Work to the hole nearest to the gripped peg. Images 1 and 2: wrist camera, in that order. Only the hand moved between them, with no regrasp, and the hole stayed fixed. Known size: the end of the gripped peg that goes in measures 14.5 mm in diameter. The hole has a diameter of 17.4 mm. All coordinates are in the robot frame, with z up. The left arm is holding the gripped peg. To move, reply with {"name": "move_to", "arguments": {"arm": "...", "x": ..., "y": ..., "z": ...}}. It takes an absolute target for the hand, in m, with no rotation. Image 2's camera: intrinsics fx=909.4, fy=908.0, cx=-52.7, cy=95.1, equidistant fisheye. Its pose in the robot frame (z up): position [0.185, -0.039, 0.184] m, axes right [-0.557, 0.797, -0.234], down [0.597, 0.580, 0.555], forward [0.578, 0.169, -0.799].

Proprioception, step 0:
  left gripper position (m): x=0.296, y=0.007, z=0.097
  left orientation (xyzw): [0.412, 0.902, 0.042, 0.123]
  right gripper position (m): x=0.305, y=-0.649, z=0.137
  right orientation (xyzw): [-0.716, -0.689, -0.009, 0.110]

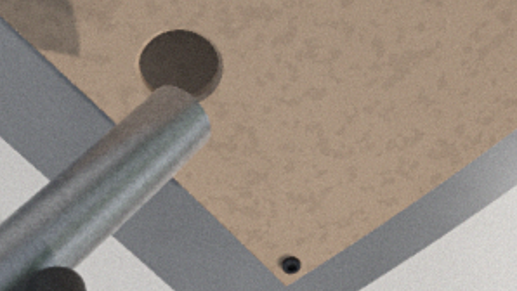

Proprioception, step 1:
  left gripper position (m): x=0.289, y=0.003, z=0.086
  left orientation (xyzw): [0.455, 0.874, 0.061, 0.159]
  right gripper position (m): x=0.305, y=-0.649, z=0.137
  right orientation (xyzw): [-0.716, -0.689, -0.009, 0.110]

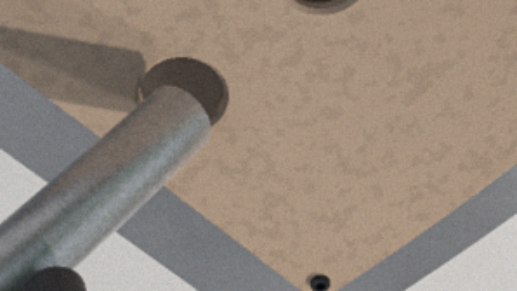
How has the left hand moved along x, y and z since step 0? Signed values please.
x=-0.007, y=-0.004, z=-0.011
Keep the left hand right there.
{"name": "move_to", "arguments": {"arm": "left", "x": 0.289, "y": 0.003, "z": 0.086}}
